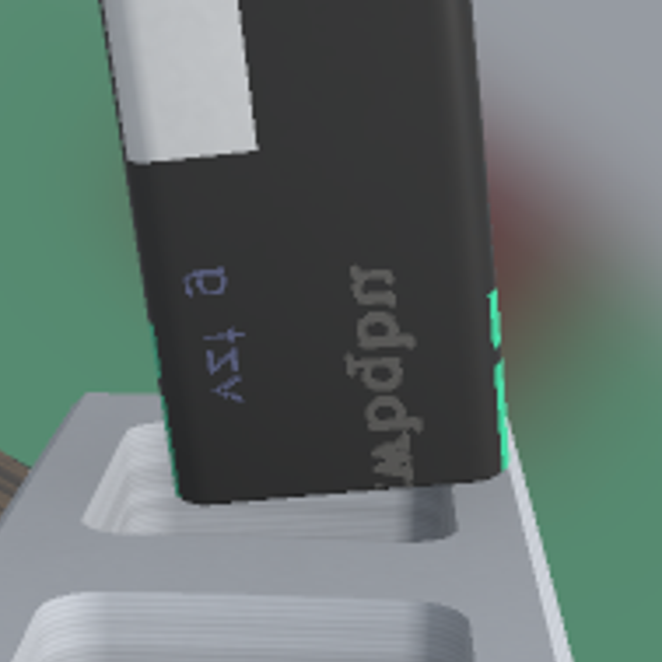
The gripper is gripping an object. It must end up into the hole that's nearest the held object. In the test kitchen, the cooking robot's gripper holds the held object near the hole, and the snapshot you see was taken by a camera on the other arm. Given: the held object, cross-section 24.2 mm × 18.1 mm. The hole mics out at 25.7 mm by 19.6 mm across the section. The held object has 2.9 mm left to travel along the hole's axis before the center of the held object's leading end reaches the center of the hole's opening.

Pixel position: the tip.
(345, 412)

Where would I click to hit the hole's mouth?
(278, 475)

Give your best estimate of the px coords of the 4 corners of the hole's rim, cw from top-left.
(131, 421), (444, 430), (459, 544), (74, 533)

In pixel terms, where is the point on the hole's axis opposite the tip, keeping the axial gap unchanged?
(279, 425)

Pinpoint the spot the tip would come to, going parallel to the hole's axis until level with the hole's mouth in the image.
(343, 461)

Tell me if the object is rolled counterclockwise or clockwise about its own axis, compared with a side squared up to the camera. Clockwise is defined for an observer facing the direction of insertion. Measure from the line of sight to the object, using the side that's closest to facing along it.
clockwise

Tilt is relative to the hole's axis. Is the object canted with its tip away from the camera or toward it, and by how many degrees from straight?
Tip away from the camera, 9°

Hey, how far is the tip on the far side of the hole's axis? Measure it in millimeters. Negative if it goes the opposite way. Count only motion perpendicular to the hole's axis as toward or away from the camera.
+3.7

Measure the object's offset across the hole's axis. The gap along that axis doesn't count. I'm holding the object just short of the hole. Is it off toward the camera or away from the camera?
It's off away from the camera.

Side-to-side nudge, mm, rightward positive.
-3.7 mm

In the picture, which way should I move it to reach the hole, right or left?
left

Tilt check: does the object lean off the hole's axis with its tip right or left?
right

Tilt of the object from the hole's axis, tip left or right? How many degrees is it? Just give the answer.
right, 8°
